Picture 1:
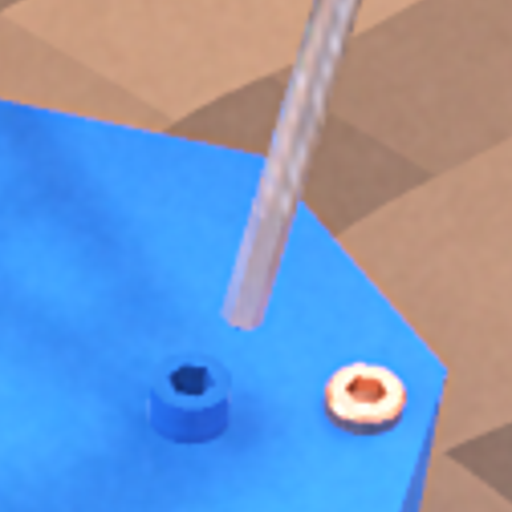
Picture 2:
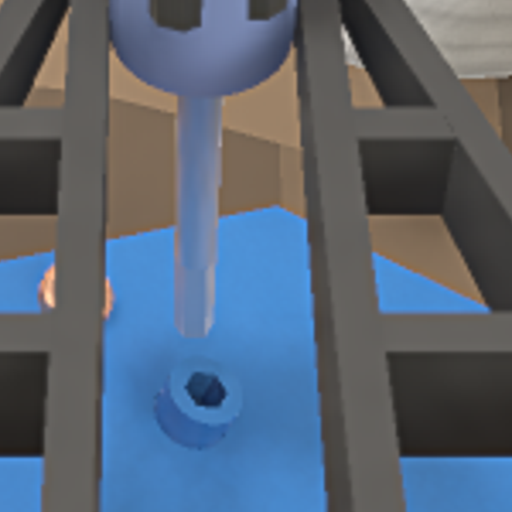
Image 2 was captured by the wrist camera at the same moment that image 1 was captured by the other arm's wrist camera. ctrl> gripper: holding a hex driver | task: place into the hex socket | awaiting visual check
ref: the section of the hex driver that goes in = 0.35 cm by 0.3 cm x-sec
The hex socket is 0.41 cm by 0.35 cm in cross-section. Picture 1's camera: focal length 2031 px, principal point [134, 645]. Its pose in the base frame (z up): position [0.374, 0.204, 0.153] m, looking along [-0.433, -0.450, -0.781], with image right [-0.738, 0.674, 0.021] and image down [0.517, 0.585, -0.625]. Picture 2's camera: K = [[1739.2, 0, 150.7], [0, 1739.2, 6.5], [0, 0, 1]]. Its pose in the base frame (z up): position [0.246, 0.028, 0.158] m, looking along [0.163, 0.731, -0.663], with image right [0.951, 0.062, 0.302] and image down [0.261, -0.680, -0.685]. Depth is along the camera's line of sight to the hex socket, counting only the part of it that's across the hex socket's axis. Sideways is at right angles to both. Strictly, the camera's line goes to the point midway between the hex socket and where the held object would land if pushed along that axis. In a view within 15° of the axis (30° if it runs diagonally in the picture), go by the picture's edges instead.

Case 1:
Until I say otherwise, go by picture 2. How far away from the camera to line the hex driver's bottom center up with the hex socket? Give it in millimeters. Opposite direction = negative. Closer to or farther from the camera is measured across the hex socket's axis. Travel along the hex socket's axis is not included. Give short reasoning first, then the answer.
Picture 2: bottom at [193, 324], hex socket at [206, 390]
Picture 1: bottom at [240, 321], hex socket at [191, 380]
Let g be the gap along the axis, d the offset away from picture 2's camera, and s the offset to the right in picture 2
s ≈ -3.8 mm
In picture 2 it looks 4.1 mm out along the axis: 0.62 g + 0.79 d + 0.02 s = 4.1
In picture 1 it looks 5.0 mm out along the axis: 0.72 g - 0.63 d - 0.28 s = 5.0
Solving: g = 6.0 mm, d = 0.6 mm
Final answer: -0.6
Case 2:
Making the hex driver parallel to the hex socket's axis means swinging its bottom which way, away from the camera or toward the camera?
Toward
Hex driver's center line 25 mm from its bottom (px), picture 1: [327, 34]
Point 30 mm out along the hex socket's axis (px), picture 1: [209, 80]
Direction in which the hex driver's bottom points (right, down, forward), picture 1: [-0.23, 0.76, 0.60]
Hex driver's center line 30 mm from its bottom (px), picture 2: [200, 87]
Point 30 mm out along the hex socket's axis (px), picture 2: [332, 179]
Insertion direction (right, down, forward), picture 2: [-0.30, 0.68, 0.66]
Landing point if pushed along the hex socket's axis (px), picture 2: [171, 362]
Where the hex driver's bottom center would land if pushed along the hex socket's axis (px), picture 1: [236, 374]
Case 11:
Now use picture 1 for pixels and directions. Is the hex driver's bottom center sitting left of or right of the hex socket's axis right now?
Right
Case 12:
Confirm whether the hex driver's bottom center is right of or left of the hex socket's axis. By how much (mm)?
Right, 3.7 mm
